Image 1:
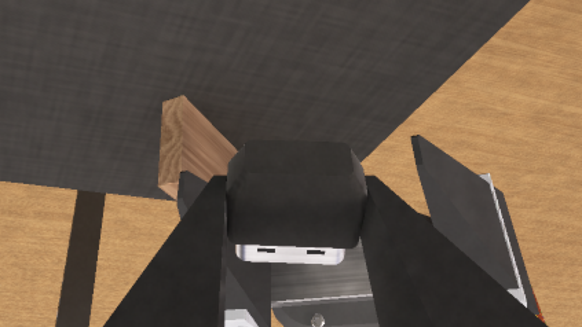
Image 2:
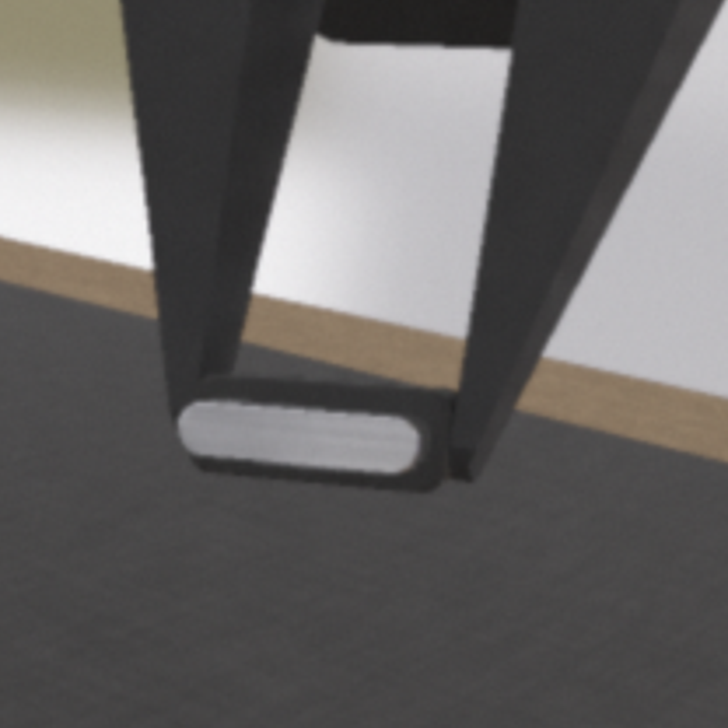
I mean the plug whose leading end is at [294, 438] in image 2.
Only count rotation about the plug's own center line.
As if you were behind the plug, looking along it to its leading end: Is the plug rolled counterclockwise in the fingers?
no
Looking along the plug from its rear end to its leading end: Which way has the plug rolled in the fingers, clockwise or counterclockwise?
clockwise
